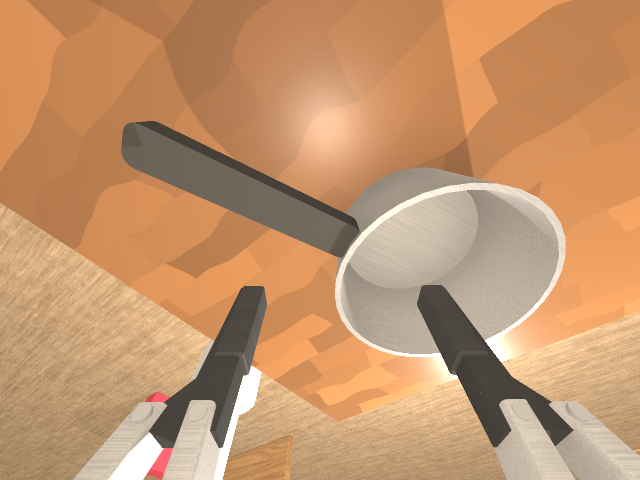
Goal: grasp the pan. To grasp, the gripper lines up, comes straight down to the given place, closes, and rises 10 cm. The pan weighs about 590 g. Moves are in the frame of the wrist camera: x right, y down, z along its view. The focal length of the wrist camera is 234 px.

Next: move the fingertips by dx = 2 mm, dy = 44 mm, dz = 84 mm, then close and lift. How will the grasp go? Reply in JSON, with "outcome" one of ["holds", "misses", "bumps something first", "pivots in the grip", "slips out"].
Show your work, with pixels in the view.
Open fingertips: [291, 324] and [379, 324]
Their height above the table: 47 mm
Way in: a finger hits the pan at [385, 351].
Answer: {"outcome": "bumps something first"}
